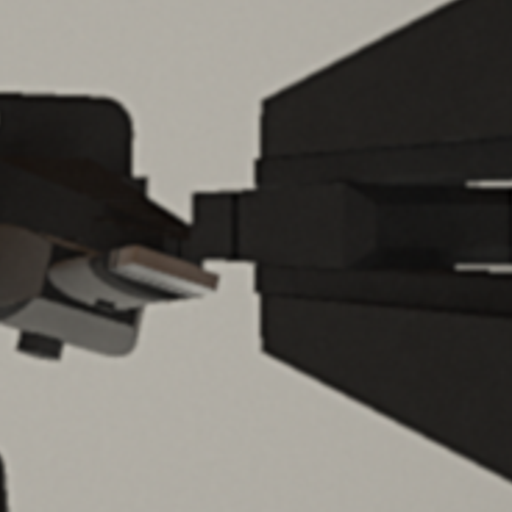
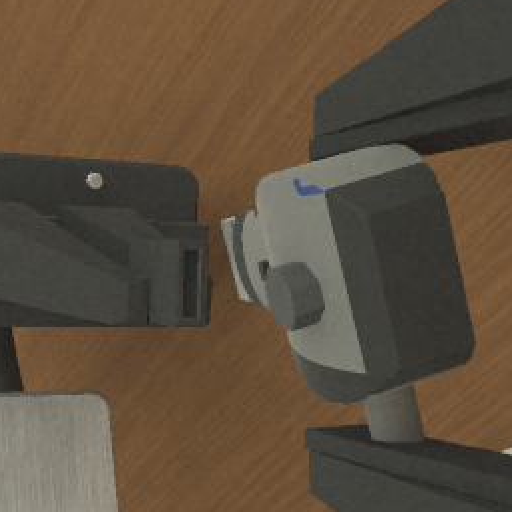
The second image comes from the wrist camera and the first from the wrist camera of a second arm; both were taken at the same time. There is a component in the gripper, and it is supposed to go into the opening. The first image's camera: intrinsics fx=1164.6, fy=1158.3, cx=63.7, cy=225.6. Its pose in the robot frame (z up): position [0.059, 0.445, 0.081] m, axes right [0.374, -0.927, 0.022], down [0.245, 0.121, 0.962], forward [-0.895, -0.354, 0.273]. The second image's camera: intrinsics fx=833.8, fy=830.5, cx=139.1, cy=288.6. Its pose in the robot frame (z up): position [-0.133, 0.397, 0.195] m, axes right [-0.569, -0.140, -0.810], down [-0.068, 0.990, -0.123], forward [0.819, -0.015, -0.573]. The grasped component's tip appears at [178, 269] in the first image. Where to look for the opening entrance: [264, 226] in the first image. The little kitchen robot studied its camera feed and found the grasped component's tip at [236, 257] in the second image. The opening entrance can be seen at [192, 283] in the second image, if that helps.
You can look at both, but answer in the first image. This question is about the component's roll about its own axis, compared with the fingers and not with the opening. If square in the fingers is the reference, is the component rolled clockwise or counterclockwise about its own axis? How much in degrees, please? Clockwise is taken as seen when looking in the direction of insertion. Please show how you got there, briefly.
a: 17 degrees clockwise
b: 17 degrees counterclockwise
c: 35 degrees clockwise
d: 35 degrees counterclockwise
Across its tip, its midline runs from [176, 278] to [180, 260]
Square in the fingers, that would run from [179, 278] to [178, 260]
So it's rolled about 17° counterclockwise
Final answer: b

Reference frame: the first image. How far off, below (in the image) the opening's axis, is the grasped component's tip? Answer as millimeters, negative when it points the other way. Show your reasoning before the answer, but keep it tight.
Tip at [178, 269], opening at [264, 226]
Gap along the axis ≈ 24.9 mm
Pushed straight in, it lands at [305, 279]
Its miss has a component of 51.7 px toward the bottom of the picture
Scale that way ≈ 11.36 px/mm
Offset = 51.7 / 11.36 = 4.6 mm
Final answer: 4.6

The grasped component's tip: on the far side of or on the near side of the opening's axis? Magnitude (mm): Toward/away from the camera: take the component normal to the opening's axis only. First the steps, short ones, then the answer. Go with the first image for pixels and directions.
The first image: tip at [178, 269], opening at [264, 226]
The second image: tip at [236, 257], opening at [192, 283]
Let g be the gap along the axis, d the offset away from the first image's camera, and s the offset downward in the first image
s ≈ 4.6 mm
In the first image it looks 9.1 mm out along the axis: 0.51 g - 0.86 d + 0.04 s = 9.1
In the second image it looks -3.9 mm across the axis (down is positive): -1.0 d + 0.09 s = -3.9
Solving: g = 24.8 mm, d = 4.3 mm
Final answer: Far side, 4.3 mm

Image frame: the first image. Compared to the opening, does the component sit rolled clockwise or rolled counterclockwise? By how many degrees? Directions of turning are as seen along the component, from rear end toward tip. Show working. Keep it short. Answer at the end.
Across its tip, its midline runs from [176, 278] to [180, 260]
Matched to the opening, that would run from [179, 278] to [178, 260]
So it's rolled about 18° counterclockwise
Final answer: Counterclockwise, 18 degrees

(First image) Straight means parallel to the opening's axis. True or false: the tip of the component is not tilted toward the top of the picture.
False

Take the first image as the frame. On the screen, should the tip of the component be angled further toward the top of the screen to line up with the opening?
No

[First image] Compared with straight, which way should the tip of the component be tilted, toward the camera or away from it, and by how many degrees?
Toward the camera, 2°

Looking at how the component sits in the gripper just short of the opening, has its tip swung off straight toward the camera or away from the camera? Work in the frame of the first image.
Its tip has swung 2° away from the camera.
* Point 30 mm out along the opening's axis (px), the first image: [124, 226]
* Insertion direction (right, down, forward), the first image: [0.36, 0.00, -0.93]
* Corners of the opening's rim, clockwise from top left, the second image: [186, 249], [199, 250], [198, 317], [184, 317]
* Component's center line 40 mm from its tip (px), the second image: [392, 277]
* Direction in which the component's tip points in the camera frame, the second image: [-0.23, -0.08, 0.97]
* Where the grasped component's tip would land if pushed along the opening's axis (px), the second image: [166, 257]

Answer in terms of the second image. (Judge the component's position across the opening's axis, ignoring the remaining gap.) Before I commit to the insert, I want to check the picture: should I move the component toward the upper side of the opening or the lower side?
Move it toward the lower side in the picture.
